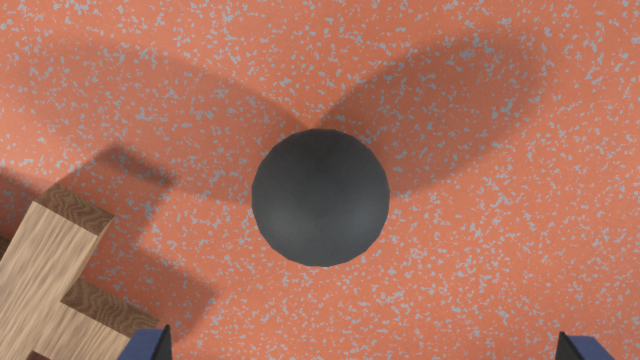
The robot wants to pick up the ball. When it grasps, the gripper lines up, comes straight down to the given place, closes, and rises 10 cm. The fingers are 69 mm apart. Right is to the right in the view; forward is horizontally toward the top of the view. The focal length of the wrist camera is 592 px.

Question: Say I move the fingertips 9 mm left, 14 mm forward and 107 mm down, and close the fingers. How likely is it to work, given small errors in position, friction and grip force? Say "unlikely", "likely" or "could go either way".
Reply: unlikely

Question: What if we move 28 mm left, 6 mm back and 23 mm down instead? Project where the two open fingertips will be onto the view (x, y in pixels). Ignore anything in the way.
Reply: (70, 308) and (385, 314)

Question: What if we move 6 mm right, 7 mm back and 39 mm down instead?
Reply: (233, 277) and (513, 282)
